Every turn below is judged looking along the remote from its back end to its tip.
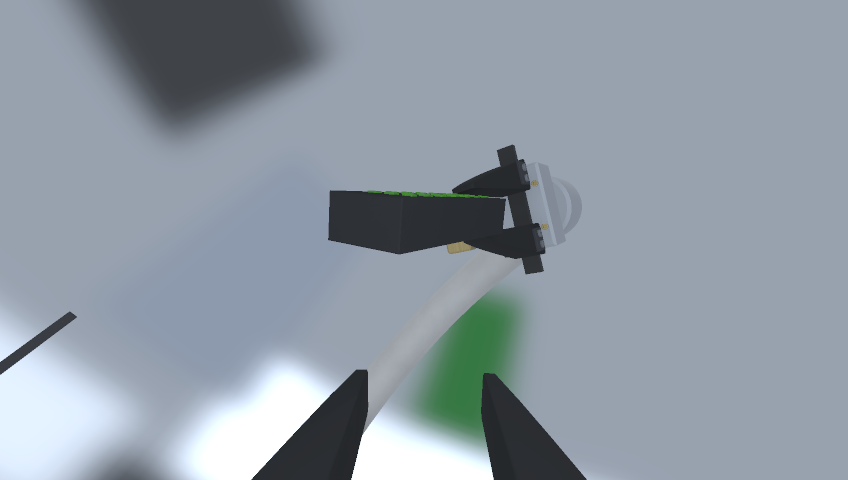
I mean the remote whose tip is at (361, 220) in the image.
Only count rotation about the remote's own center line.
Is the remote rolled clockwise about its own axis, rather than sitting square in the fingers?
No
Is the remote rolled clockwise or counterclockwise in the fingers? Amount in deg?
Counterclockwise, 20 deg
